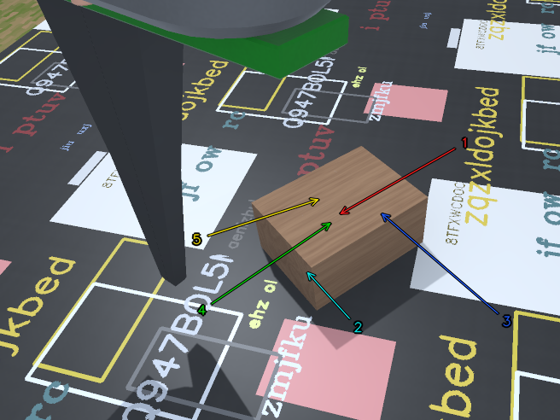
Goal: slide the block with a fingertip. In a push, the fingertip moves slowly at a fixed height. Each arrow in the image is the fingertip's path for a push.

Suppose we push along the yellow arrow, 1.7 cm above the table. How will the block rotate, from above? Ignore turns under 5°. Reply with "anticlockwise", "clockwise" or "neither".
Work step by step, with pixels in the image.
The push goes from [208, 235] to [317, 199].
In the image, it goes mostly right.
The center of mass is at [340, 223]. Projected to the push's height, it's at [340, 216].
The push's line passes above the center of mass.
Pushing right, above the center of mass, turns it clockwise.
Answer: clockwise
